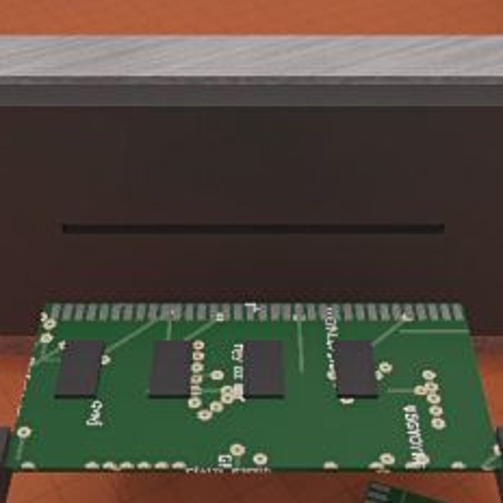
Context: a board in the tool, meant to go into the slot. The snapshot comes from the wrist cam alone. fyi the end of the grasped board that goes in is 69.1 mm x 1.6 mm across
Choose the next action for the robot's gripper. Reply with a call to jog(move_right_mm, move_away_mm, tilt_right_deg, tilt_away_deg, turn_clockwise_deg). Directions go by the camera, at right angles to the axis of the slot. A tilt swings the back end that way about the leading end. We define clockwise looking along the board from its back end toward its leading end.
jog(-0.1, 0.0, 0, 0, 0)
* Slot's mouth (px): [253, 229]
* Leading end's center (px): [253, 306]
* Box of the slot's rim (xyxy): [64, 223, 441, 234]
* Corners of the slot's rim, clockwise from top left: [64, 223], [441, 223], [439, 234], [66, 234]
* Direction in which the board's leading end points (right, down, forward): [0.00, -0.64, 0.77]
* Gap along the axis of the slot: 21.1 mm
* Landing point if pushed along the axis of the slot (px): [253, 229]
